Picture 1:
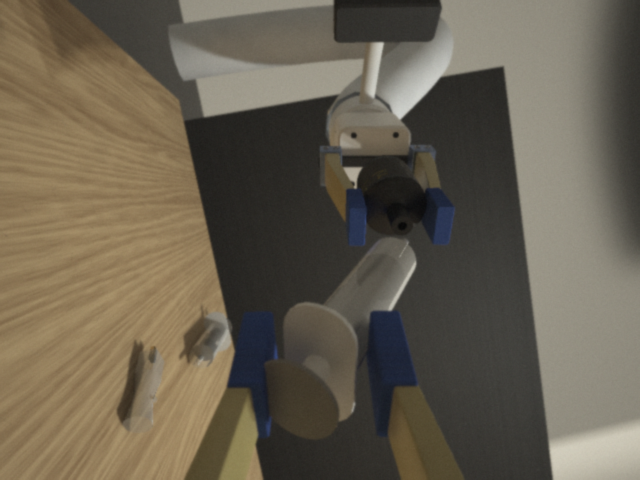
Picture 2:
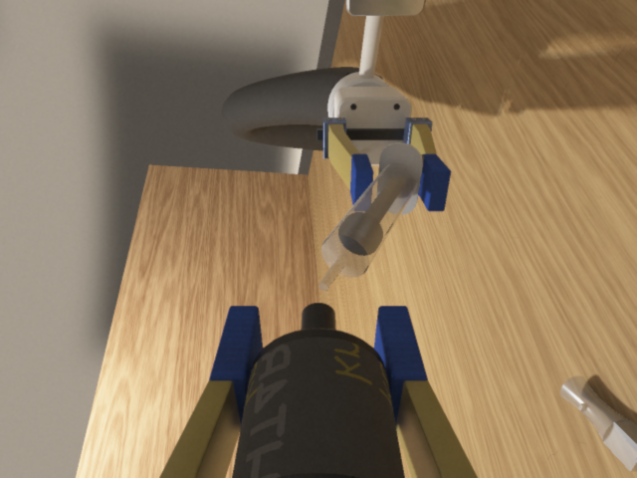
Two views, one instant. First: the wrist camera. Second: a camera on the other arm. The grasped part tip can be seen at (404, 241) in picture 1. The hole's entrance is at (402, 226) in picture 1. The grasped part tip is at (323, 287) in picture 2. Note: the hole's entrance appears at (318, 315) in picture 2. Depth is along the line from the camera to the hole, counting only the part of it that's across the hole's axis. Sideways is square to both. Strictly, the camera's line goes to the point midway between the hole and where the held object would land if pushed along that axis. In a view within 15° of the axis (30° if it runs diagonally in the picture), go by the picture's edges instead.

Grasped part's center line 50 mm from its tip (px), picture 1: (371, 289)
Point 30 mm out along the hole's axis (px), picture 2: (318, 264)
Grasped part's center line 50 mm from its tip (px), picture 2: (369, 222)
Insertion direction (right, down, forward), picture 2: [0.00, 0.53, -0.85]
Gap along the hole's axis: 16.2 mm
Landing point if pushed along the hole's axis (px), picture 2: (323, 316)
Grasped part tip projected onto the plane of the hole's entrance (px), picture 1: (398, 227)
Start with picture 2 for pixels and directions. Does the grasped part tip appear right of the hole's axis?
Yes
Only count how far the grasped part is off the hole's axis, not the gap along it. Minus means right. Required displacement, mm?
1.8 mm
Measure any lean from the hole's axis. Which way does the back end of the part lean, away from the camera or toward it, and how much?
Toward the camera, 3 degrees.
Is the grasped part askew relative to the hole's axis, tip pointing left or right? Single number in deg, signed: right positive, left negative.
-26
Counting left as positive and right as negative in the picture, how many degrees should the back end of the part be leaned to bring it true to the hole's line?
26°
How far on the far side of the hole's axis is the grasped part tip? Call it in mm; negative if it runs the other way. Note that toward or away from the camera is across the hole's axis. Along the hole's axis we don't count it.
0.7
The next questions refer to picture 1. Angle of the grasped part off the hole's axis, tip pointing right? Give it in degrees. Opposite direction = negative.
22
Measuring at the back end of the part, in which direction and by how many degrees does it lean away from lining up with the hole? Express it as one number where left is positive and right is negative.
+22°
